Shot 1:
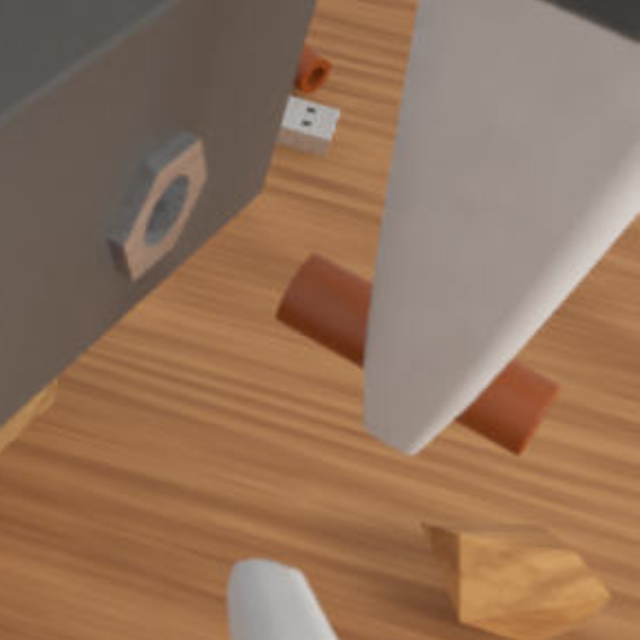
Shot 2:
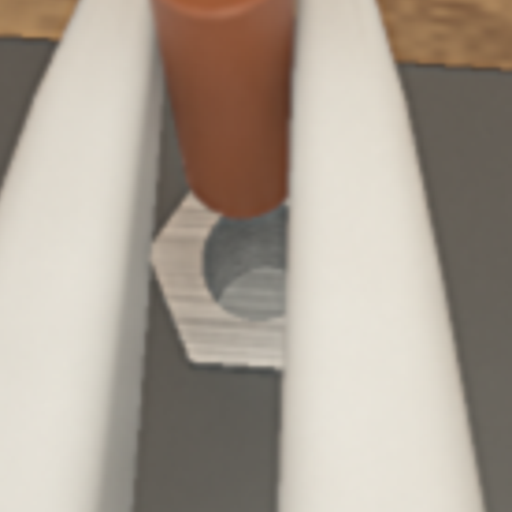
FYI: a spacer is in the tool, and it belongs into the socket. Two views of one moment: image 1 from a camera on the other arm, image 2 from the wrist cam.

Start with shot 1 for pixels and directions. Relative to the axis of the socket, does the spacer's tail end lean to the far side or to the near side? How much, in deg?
3° to the far side
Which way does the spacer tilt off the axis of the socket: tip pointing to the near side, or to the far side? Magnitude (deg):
3° to the near side
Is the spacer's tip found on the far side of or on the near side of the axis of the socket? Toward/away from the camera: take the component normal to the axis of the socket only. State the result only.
far side
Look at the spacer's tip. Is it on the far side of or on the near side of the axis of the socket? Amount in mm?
2 mm to the far side
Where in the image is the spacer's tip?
(296, 286)
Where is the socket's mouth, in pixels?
(166, 211)
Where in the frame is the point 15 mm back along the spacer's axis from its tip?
(421, 355)
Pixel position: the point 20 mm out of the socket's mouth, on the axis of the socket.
(325, 293)
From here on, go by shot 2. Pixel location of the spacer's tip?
(243, 158)
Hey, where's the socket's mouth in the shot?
(260, 259)
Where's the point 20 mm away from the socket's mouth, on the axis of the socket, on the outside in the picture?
(252, 165)
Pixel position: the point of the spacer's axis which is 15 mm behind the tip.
(230, 58)
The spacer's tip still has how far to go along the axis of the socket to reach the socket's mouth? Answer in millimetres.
17 mm
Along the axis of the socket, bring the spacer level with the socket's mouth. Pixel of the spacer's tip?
(251, 235)
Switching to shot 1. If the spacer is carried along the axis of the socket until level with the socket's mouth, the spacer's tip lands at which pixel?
(168, 219)
